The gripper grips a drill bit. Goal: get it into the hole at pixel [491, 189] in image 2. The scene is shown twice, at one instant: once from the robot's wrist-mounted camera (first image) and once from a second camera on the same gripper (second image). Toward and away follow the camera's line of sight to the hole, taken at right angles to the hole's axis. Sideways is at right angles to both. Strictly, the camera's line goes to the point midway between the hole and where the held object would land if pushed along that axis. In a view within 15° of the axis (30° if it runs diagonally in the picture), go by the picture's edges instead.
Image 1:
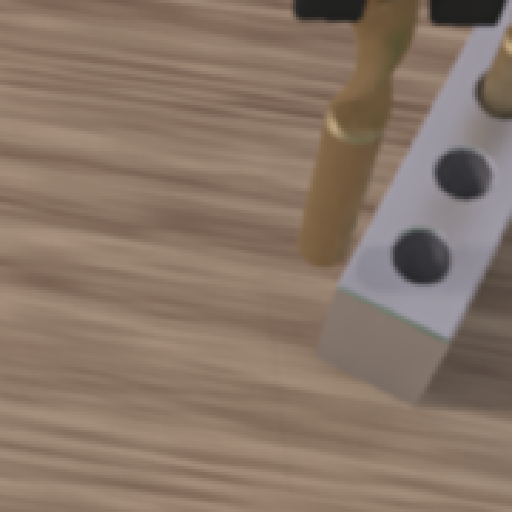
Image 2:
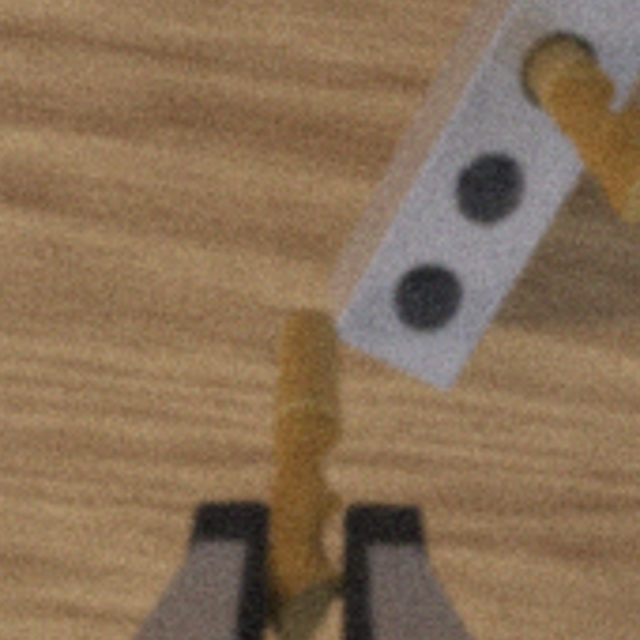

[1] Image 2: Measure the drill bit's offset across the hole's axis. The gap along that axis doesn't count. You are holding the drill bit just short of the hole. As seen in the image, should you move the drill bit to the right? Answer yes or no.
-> Yes
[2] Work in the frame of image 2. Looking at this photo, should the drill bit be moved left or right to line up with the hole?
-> It should be moved right.
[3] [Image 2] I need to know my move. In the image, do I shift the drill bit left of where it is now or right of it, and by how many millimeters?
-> Right of it, 31 mm
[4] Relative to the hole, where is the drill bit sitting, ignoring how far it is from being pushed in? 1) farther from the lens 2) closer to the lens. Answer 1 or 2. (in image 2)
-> 1
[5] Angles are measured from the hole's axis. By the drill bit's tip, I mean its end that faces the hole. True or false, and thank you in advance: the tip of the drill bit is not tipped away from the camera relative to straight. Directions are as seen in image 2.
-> False
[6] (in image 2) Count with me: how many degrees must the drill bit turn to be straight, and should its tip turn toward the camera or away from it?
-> 2 degrees, toward the camera.
